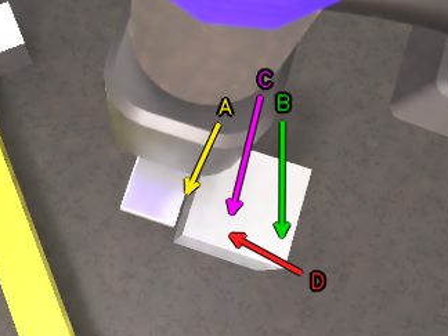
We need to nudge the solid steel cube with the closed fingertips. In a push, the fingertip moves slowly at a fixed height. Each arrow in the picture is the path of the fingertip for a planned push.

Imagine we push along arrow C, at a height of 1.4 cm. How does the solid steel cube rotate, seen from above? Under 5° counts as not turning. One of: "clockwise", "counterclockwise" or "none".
none
